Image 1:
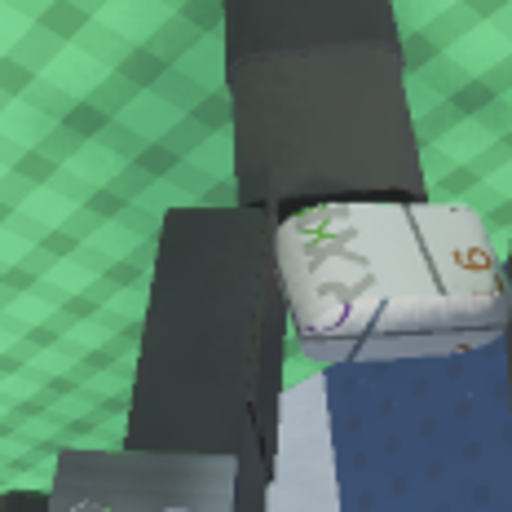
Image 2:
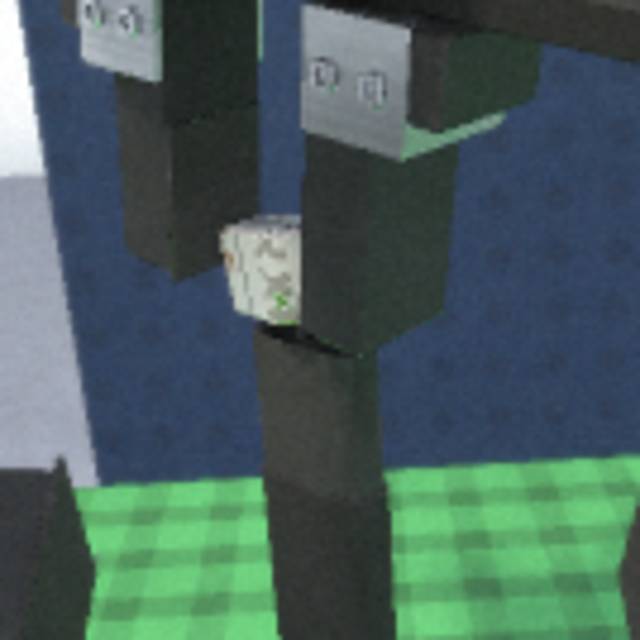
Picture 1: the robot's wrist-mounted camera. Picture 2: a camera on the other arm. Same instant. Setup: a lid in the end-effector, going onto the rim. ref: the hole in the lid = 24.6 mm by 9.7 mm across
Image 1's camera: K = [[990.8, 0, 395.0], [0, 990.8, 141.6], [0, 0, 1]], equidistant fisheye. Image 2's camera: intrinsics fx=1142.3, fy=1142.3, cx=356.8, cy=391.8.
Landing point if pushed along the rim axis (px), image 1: (374, 212)
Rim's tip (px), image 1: (333, 214)
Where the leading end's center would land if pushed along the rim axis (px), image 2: (292, 330)
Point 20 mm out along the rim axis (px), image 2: (303, 214)
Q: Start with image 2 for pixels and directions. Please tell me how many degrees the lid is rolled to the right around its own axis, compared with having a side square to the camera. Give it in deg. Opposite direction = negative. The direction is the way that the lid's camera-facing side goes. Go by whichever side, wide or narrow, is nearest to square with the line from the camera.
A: 21
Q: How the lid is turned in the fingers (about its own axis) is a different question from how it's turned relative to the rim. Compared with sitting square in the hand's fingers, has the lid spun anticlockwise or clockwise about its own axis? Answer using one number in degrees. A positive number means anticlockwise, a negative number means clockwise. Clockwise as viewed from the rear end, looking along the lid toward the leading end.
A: -23
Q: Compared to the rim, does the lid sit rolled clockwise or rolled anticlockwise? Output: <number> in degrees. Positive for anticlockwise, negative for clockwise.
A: -22
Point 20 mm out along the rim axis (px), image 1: (352, 355)
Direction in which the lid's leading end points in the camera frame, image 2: [0.18, 0.94, 0.29]
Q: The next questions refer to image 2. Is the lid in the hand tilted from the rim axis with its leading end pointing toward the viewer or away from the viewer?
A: Toward
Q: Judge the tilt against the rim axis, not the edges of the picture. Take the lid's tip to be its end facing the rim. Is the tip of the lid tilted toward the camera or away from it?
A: toward
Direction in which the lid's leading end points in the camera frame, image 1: [-0.32, -0.71, 0.63]
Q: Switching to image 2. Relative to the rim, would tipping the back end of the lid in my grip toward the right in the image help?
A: Yes
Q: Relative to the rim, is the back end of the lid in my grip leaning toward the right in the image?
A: No
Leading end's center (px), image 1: (378, 236)
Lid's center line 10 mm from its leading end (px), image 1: (404, 303)
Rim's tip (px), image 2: (313, 337)
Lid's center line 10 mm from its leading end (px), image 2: (278, 247)
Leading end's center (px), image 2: (290, 308)
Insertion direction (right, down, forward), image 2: [0.05, 0.91, 0.42]
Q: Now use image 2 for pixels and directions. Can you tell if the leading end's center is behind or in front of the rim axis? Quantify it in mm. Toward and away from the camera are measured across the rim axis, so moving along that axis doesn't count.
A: 3.8 mm behind
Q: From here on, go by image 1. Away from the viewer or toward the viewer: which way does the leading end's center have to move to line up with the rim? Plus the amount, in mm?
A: 0.7 mm toward
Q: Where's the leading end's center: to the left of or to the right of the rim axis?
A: Right
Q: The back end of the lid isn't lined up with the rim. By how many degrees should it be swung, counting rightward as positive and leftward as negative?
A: -10°
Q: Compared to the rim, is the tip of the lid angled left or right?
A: Left.
